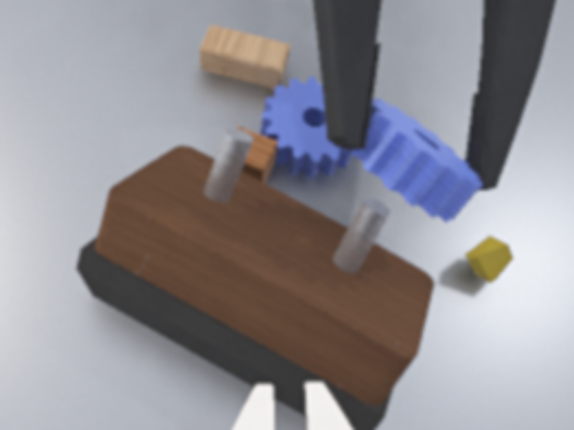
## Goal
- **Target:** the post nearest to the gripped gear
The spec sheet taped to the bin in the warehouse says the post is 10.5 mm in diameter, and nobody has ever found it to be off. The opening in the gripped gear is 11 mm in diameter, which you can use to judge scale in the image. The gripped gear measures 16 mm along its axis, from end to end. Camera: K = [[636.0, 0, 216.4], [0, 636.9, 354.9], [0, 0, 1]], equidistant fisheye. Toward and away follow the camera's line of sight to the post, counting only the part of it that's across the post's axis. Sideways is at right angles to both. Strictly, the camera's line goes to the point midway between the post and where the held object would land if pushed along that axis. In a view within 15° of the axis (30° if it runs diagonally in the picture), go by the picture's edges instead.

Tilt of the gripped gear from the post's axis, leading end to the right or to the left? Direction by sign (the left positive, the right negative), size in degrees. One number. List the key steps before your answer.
Leading end at (399, 176)
10 mm back along its center line: (416, 153)
If it were straight, that would be at (412, 151)
The difference has a component of 4.7 px to the right
At about 3.03 px/mm, that's 4.7 / 3.03 = 1.6 mm
Its tail end leans asin(1.6 / 10) = 9° that way, so its leading end points to the left
Answer: 9

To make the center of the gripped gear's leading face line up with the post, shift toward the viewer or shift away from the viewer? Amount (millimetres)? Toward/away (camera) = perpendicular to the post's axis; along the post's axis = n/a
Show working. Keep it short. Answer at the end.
Leading end at (399, 176), post at (377, 206)
Gap along the axis ≈ 15.0 mm
Pushed straight on, it lands at (380, 211)
Its miss has a component of 3.3 px toward the viewer
Scale that way ≈ 1.09 px/mm
Offset = 3.3 / 1.09 = 3.0 mm
Answer: 3.0 mm away

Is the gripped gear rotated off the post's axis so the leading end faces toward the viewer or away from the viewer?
Toward
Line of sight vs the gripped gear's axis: 77°
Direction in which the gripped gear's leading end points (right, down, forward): [-0.48, 0.65, 0.58]
